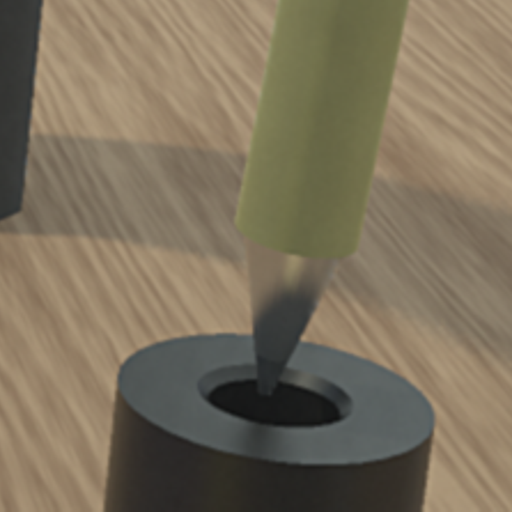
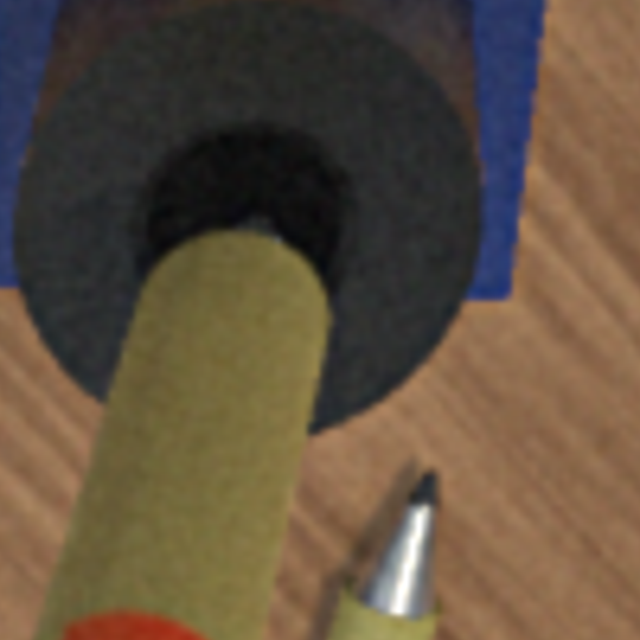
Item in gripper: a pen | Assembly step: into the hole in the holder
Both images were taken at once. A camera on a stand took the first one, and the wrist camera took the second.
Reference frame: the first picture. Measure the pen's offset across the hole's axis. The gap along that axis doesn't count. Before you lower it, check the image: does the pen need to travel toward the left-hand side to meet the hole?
No

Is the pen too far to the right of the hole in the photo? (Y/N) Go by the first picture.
N

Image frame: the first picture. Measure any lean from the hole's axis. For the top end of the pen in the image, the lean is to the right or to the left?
right

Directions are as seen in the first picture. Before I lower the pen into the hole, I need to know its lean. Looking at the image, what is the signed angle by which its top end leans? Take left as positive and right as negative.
-4°

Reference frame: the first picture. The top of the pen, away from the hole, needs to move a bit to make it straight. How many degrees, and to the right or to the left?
4° to the left
